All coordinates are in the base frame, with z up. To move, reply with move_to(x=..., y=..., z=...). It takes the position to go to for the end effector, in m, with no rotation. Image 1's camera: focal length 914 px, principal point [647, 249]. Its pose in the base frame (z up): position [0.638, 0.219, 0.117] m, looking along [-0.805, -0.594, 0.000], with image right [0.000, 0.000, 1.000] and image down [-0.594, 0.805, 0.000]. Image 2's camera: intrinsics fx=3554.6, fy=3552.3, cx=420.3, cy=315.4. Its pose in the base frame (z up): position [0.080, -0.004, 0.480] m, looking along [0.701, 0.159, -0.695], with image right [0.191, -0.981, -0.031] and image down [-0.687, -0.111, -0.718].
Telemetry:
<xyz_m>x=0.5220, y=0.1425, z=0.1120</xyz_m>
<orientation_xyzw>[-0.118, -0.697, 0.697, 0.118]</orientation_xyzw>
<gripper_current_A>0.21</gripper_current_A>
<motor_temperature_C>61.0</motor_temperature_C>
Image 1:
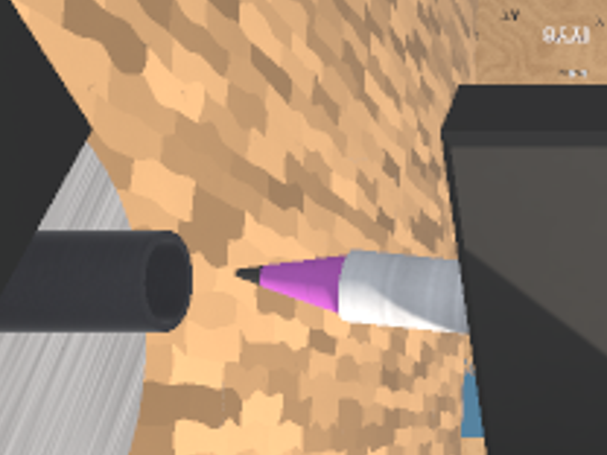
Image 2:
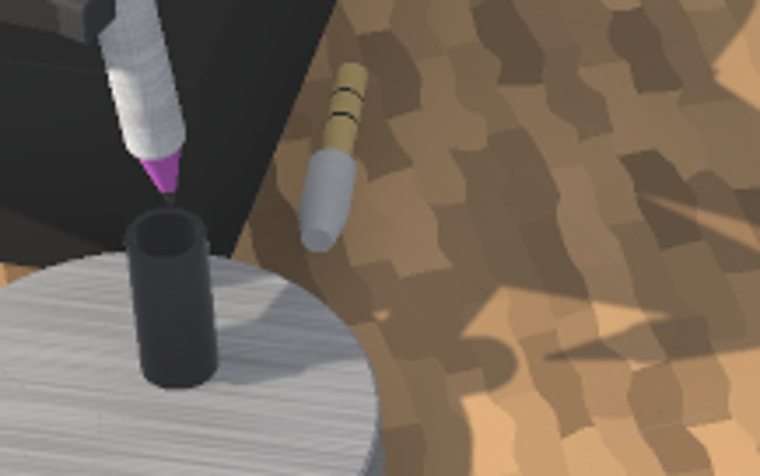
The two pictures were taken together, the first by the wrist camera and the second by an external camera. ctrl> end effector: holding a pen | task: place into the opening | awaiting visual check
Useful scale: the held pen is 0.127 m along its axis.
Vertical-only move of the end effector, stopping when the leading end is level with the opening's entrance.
move_to(x=0.5220, y=0.1425, z=0.1031)
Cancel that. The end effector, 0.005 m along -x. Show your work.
Now at x=0.5220, y=0.1425, z=0.1120
Move by x=-0.0050, y=0.0000, z=0.0000
x: 0.5220 - 0.0050 = 0.5170
y: 0.1425 + 0.0000 = 0.1425
z: 0.1120 + 0.0000 = 0.1120
So: move_to(x=0.5170, y=0.1425, z=0.1120)
